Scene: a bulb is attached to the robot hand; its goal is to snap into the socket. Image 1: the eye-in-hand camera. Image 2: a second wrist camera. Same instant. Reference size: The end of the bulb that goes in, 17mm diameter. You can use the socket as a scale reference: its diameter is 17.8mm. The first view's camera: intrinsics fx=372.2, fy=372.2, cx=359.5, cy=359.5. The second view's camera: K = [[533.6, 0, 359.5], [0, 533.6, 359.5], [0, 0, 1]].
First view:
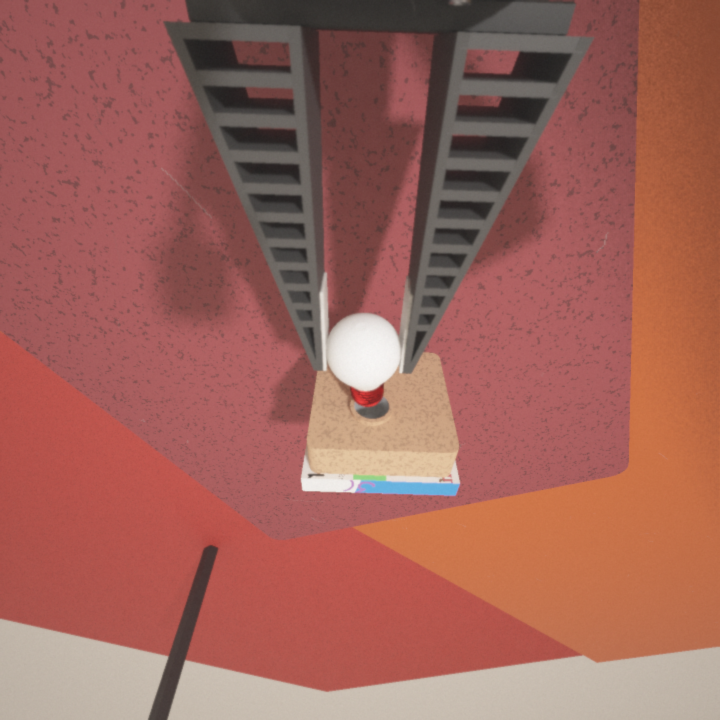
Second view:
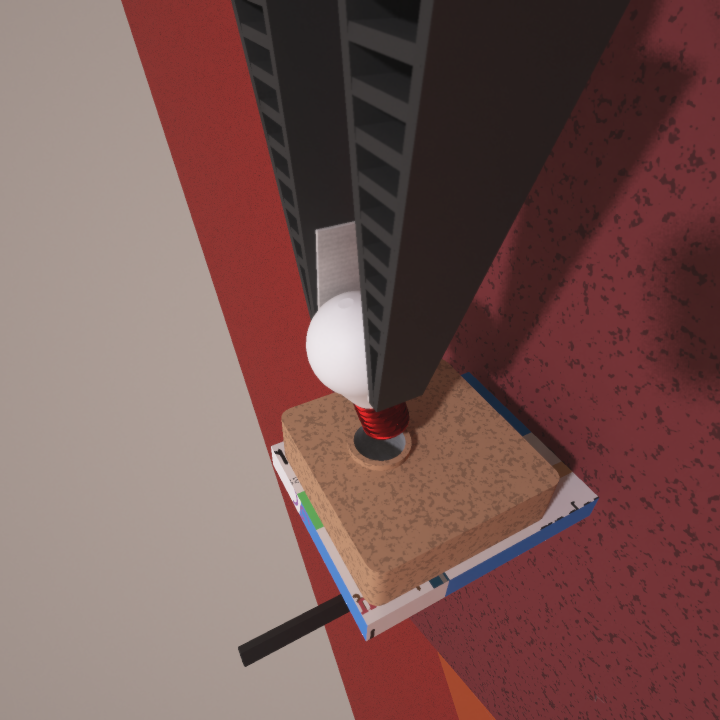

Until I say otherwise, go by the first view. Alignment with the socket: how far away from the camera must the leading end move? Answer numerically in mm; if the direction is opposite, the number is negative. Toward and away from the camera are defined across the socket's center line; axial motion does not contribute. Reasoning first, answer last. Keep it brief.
The first view: leading end at (367, 392), socket at (371, 405)
The second view: leading end at (386, 421), socket at (379, 440)
Let g be the gap along the axis, d the offset away from the first view's camera, and s the offset to the right in the first view
s ≈ -2.6 mm
In the first view it looks 6.2 mm out along the axis: 0.68 g + 0.73 d + 0.01 s = 6.2
In the second view it looks 1.8 mm across the axis (right is positive): 0.86 d + 0.51 s = 1.8
Solving: g = 5.3 mm, d = 3.6 mm
So: -3.6
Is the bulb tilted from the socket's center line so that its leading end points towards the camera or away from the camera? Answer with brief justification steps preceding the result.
If it were straight, the bulb would be seen about 45° from end-on
It's seen about 29° from end-on
Its tail end leans 45 - 29 = 16° towards the camera, so its leading end points away from the camera
So: Away
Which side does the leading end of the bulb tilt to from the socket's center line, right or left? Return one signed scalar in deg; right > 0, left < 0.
4
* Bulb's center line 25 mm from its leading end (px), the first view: (365, 365)
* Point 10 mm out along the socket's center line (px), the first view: (372, 391)
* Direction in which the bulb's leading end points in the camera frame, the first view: [0.06, 0.56, 0.82]
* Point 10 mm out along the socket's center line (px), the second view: (381, 420)
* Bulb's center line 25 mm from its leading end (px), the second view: (368, 371)
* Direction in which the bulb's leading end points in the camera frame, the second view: [0.25, 0.70, 0.67]
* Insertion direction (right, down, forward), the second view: [-0.03, 0.76, 0.65]
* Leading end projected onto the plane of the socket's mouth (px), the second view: (385, 431)
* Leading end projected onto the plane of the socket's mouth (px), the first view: (367, 400)
